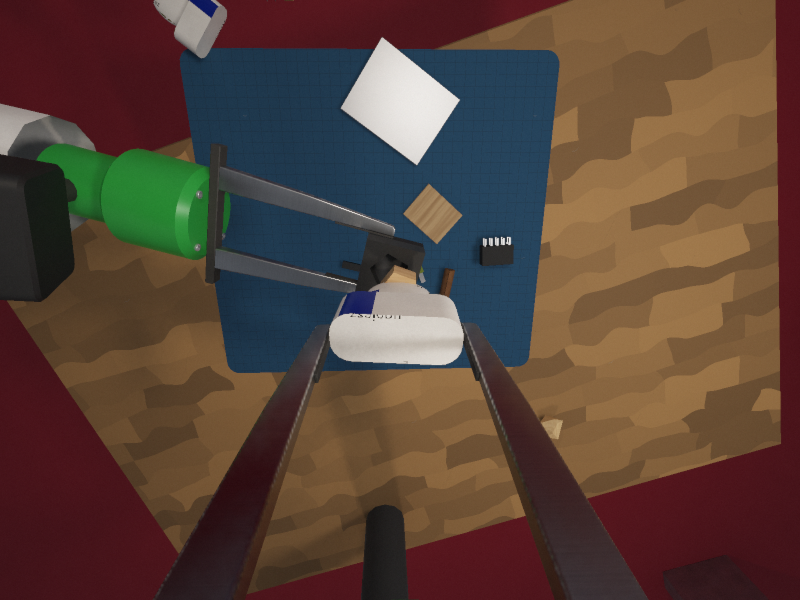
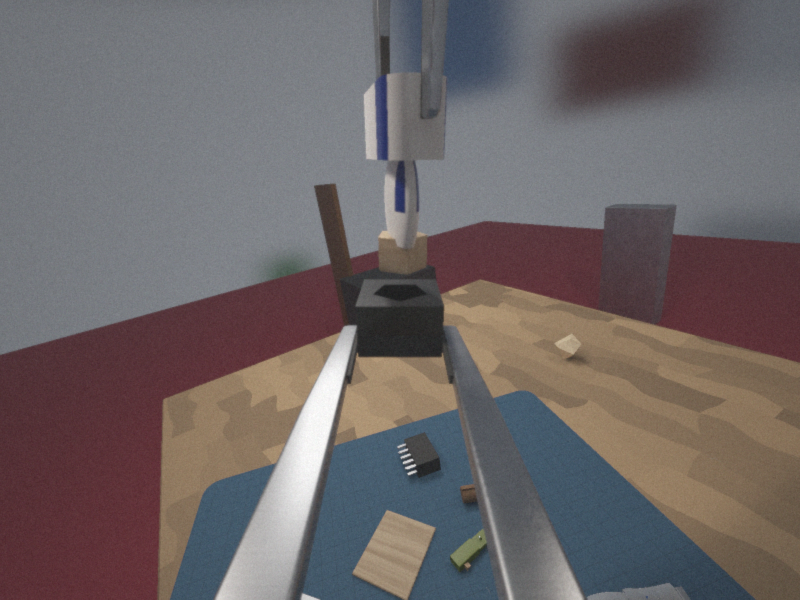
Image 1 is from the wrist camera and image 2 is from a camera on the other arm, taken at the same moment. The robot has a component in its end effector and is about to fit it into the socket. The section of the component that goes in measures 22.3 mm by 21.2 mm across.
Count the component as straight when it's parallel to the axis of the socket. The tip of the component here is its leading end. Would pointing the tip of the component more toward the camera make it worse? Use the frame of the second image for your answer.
No
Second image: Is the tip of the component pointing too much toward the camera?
No
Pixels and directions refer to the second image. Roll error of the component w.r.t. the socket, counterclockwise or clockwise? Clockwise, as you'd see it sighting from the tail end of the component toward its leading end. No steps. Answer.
Counterclockwise
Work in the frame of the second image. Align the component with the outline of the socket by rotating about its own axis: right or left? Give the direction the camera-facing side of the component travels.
Left
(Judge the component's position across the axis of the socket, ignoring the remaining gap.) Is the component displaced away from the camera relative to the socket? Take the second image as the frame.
Yes
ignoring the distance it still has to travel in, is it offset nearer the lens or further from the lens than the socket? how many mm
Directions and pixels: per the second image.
further from the lens, 6.9 mm
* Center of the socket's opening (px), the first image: (389, 272)
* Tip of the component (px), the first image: (399, 281)
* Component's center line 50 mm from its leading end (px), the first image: (397, 317)
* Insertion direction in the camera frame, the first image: [-0.01, -0.41, 0.91]
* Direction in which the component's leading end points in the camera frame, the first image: [0.02, -0.39, 0.92]
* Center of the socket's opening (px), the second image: (400, 291)
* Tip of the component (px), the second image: (401, 267)
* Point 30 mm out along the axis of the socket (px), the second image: (400, 225)
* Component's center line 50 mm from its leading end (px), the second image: (400, 151)
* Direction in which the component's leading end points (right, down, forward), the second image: [0.01, 0.92, 0.38]
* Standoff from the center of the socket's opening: 9.6 mm
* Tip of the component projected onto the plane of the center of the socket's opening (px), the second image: (401, 286)
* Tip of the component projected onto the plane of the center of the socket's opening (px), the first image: (399, 276)
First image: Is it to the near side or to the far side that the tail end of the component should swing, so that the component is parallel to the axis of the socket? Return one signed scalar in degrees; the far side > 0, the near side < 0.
1.0
